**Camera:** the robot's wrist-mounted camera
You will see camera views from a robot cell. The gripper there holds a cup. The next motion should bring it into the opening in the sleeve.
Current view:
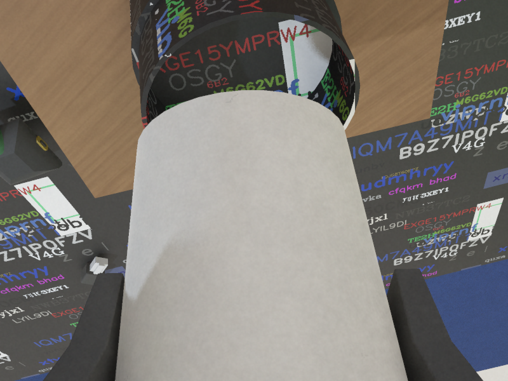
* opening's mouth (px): [253, 111]
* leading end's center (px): [242, 151]
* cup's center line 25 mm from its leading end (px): [249, 250]
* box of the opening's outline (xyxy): [146, 18, 354, 180]
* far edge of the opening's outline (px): [266, 176]
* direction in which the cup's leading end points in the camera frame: [-0.08, -0.91, 0.42]
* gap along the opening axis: 21 mm
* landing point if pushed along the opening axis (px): [230, 96]
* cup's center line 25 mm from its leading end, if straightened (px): [260, 236]

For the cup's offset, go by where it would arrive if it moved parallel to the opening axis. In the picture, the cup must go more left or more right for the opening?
More right

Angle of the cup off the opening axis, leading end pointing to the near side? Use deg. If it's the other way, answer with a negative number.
13.6

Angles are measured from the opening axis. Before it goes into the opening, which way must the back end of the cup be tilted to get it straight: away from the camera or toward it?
The back end must be tilted 13.6° toward the camera.

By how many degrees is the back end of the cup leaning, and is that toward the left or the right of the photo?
7.1°, toward the left.

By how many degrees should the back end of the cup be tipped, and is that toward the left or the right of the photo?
7.1°, toward the right.

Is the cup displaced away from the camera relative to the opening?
No

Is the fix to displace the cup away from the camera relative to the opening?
Yes
